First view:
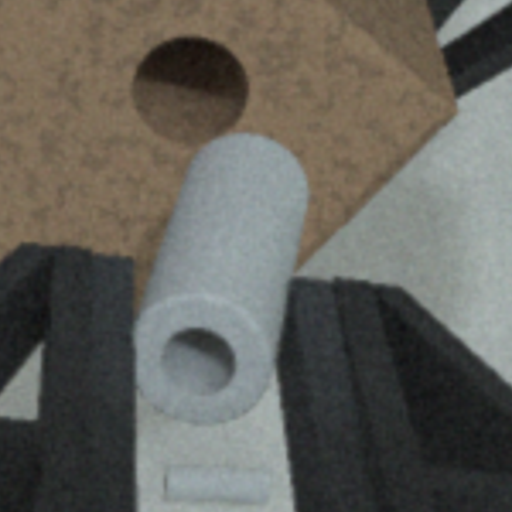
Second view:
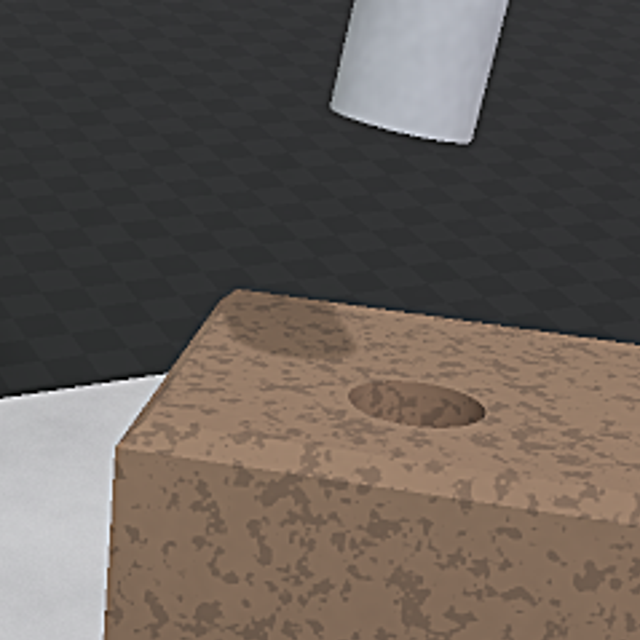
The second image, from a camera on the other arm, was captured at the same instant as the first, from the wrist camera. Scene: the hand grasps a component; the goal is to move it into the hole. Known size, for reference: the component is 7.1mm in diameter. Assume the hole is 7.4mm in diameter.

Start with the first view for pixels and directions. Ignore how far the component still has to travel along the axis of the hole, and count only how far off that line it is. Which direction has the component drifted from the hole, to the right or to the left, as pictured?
It has drifted to the right.
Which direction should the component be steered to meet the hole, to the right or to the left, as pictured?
It should be steered to the left.
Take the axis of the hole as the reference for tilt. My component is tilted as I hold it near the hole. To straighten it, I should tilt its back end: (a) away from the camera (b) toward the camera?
a
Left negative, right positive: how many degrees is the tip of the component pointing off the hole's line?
7.5°
